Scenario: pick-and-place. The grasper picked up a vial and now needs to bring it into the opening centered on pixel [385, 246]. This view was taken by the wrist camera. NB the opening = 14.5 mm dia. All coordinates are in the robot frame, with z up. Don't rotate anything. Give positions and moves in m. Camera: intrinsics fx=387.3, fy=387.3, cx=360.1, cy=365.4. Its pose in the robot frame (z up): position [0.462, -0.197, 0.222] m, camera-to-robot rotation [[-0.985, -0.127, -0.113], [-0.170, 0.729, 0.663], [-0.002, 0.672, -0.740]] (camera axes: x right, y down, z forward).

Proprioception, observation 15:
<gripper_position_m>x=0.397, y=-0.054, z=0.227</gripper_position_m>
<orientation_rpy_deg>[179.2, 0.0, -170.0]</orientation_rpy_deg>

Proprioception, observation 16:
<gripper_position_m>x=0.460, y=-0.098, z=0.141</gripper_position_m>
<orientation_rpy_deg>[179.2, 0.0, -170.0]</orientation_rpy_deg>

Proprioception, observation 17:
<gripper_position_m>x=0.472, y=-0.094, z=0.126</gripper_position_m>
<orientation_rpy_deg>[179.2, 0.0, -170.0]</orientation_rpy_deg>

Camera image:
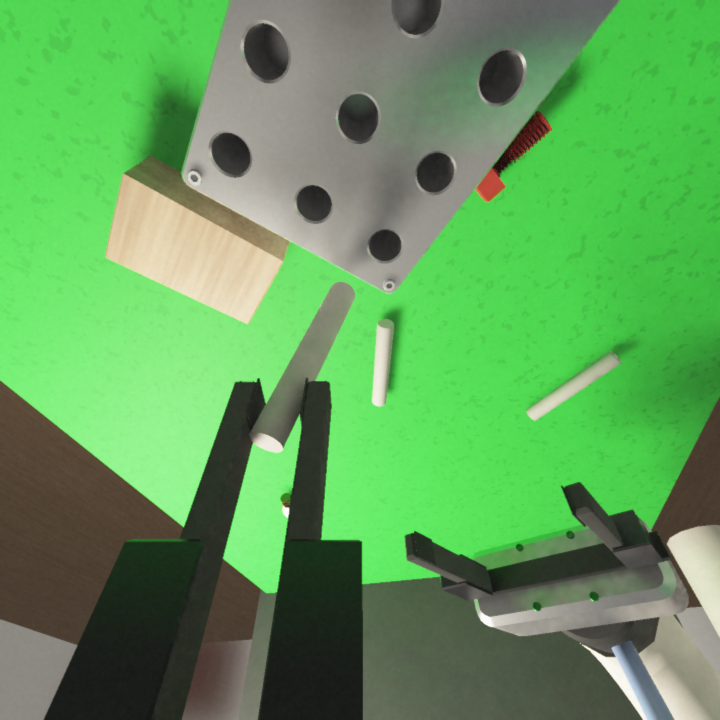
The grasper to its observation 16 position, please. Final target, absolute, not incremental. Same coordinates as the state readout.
x=0.460, y=-0.098, z=0.141
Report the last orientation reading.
[179.2, 0.0, -170.0]
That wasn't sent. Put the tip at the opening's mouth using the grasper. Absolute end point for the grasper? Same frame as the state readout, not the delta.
x=0.457, y=-0.112, z=0.114
